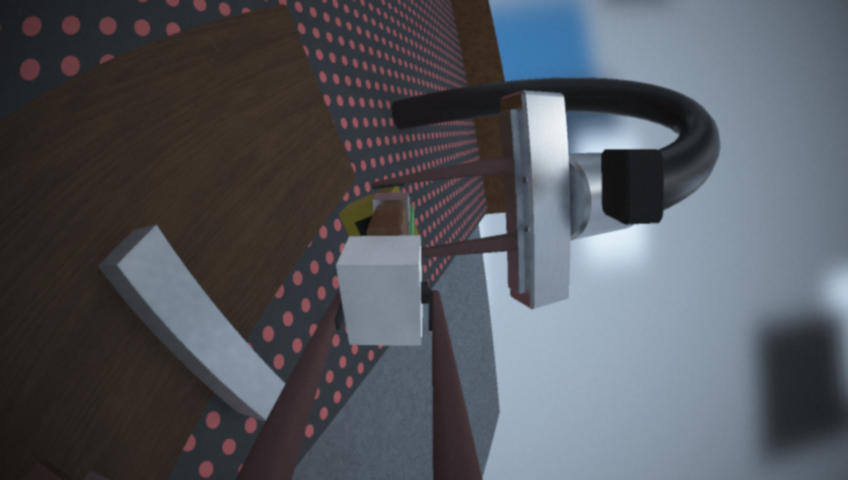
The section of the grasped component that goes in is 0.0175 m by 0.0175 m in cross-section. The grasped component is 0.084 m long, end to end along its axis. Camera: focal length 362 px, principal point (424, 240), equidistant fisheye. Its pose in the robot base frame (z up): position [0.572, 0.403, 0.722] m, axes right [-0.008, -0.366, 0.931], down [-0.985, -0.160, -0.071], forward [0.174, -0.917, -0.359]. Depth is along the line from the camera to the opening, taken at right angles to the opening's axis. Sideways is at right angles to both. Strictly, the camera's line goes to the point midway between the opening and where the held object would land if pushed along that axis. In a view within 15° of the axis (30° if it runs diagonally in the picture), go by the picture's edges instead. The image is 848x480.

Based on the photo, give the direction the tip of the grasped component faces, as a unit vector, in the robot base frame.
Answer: [0.58, -0.76, -0.28]
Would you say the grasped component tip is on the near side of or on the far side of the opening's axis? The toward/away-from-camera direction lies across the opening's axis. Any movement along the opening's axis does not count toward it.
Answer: near side
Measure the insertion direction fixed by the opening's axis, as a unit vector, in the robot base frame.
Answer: [0.51, -0.82, -0.25]
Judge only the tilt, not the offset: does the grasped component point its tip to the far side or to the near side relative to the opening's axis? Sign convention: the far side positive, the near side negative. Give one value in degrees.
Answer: -3.0
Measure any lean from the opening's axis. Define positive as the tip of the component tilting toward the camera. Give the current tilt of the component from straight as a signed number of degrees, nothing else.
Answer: 3.0
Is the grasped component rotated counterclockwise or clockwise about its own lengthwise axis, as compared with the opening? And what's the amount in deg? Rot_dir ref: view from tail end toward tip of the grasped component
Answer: clockwise, 21.5°
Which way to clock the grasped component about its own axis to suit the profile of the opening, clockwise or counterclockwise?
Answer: counterclockwise
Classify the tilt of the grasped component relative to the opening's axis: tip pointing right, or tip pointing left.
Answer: left
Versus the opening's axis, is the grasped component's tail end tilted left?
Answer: no
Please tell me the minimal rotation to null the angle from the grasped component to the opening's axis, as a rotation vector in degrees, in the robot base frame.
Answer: [-2, 0, -5]
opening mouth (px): (373, 230)
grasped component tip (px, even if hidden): (398, 219)
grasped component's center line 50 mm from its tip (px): (389, 262)
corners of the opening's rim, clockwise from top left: (354, 222), (381, 211), (393, 238), (367, 248)
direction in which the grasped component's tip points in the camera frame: [0.01, -0.43, 0.90]
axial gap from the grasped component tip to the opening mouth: 5.1 mm
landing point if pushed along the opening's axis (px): (399, 216)
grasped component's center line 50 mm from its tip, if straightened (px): (383, 253)
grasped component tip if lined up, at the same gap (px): (372, 233)
